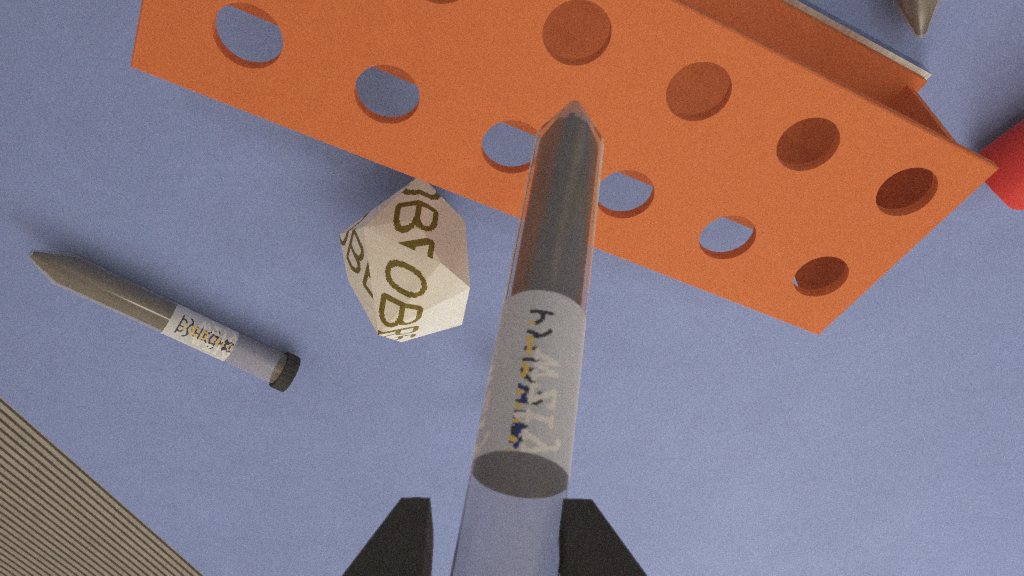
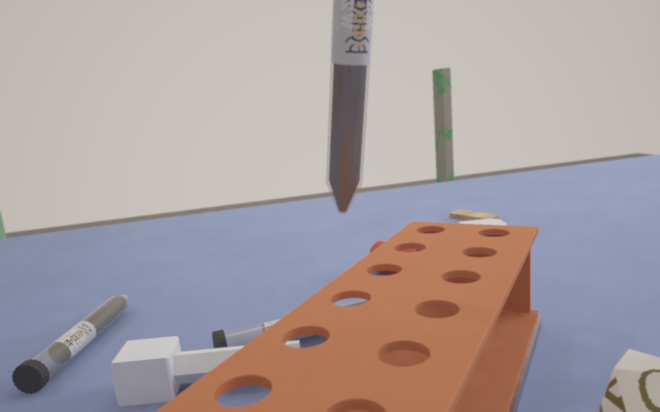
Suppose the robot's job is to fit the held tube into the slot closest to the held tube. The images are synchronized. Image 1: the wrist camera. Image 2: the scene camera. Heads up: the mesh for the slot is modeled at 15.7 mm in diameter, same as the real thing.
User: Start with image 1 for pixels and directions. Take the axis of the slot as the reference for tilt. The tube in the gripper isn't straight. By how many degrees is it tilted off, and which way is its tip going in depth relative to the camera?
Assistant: 6°, tip toward the camera
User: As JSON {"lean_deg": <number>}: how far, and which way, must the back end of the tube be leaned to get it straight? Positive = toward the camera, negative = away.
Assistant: {"lean_deg": 6}
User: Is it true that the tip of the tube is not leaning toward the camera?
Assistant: No
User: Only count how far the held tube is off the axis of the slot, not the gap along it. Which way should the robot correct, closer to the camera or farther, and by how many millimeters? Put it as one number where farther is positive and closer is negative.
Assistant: +1.0 mm
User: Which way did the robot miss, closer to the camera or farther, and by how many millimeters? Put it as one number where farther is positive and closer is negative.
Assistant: -1.0 mm
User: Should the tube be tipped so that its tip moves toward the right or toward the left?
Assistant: Its tip should move toward the left.
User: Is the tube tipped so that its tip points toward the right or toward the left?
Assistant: Its tip points toward the right.
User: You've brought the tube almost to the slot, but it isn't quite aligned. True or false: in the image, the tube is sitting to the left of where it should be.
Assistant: True
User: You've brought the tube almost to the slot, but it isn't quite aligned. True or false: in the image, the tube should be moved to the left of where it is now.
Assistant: False
